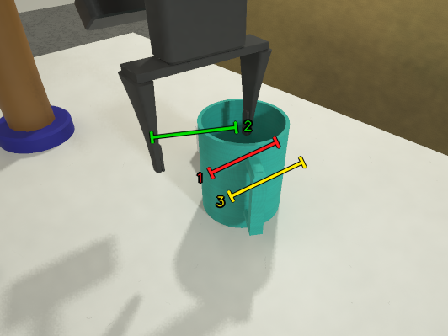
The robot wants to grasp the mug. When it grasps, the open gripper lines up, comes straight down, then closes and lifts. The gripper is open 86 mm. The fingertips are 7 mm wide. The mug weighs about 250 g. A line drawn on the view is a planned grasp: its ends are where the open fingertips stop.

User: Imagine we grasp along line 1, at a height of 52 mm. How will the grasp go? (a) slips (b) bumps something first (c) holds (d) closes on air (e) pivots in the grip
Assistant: b
